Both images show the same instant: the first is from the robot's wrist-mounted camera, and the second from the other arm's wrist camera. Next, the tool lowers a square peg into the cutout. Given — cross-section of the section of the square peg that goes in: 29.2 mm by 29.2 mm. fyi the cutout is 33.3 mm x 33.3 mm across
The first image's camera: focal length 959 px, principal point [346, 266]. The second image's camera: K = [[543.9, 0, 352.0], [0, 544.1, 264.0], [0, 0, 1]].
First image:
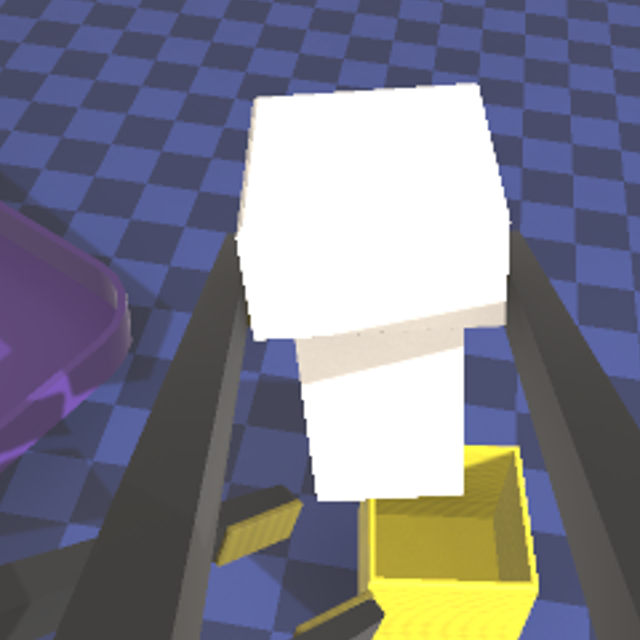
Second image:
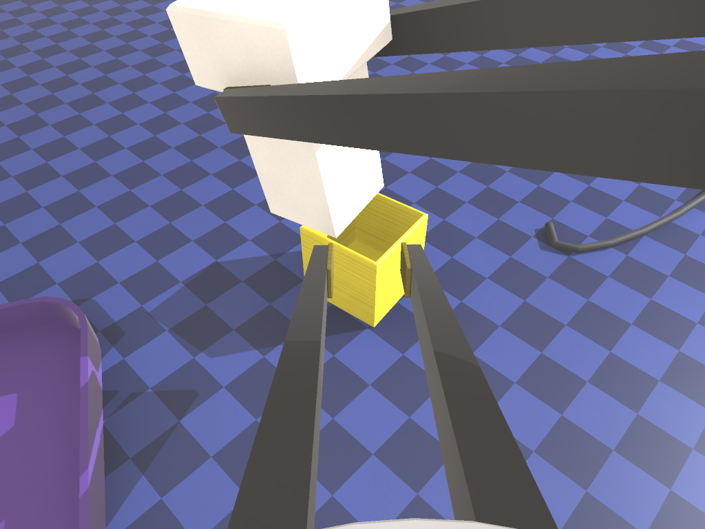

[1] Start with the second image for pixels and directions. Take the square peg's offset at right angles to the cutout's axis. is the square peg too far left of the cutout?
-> yes

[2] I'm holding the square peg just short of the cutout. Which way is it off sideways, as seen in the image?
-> Left.

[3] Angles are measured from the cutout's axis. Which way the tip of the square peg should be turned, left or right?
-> It should be turned to the left.

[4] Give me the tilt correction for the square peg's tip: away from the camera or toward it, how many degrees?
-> Toward the camera, 3°

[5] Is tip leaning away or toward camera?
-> away

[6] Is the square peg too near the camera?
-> Yes

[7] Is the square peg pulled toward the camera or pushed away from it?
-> pulled
